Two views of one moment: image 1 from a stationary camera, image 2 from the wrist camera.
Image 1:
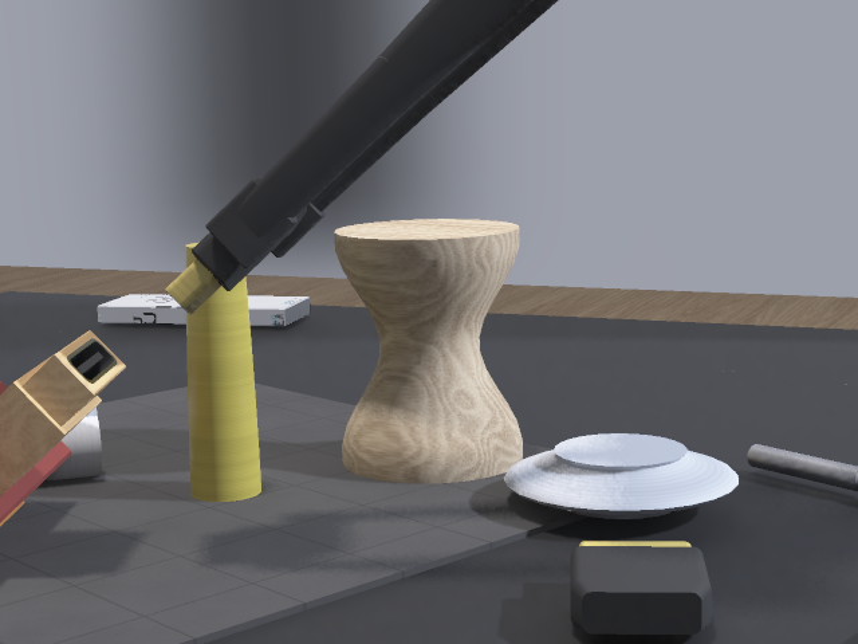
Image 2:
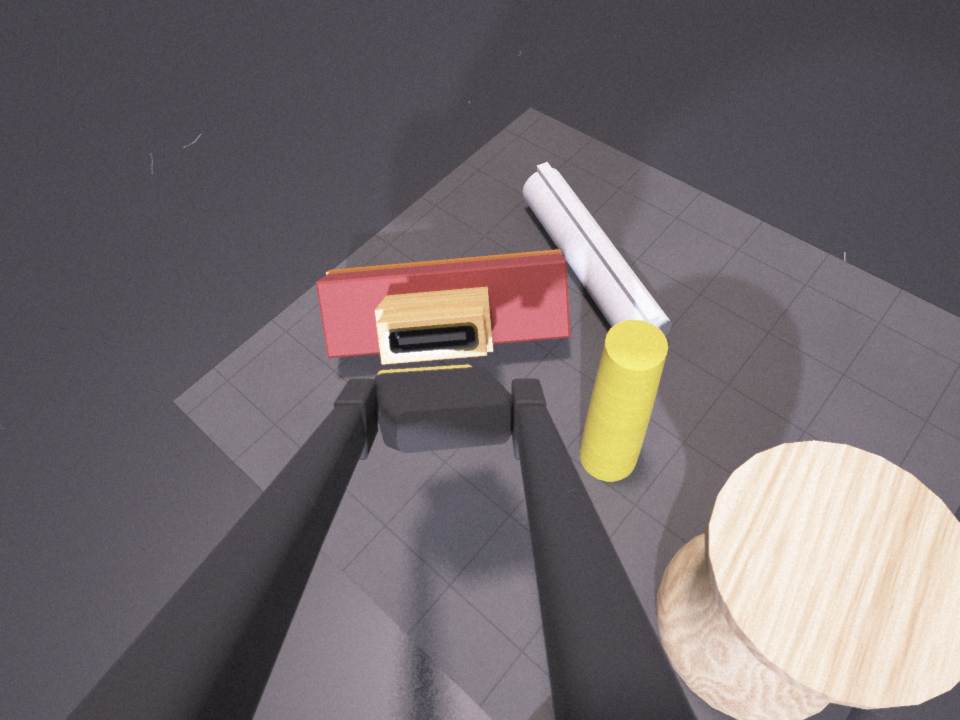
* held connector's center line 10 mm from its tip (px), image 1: (206, 275)
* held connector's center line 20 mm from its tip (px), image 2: (438, 399)
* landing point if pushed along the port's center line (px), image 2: (432, 353)
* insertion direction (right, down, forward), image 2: [0.00, -0.28, 0.96]
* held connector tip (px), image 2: (425, 378)
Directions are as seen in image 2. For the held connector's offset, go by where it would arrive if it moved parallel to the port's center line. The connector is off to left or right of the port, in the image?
Right
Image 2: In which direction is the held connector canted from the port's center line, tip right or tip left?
left
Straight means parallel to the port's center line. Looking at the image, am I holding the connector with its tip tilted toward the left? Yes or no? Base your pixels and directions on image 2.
Yes
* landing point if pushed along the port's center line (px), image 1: (104, 373)
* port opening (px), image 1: (92, 360)
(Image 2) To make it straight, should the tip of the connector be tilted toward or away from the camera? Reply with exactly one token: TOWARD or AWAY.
TOWARD
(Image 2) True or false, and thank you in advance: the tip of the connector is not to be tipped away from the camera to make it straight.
True
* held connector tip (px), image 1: (178, 302)
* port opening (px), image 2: (431, 339)
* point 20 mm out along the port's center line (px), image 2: (427, 356)
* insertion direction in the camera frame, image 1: [-0.72, 0.67, 0.14]
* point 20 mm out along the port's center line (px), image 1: (146, 308)
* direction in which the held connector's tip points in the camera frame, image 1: [-0.71, 0.70, -0.10]
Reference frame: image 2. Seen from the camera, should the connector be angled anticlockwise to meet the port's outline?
Yes
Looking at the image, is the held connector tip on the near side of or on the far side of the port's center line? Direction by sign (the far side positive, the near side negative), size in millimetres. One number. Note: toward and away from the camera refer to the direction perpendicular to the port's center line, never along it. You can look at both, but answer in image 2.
4.4
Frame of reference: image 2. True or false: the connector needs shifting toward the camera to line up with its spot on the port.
True
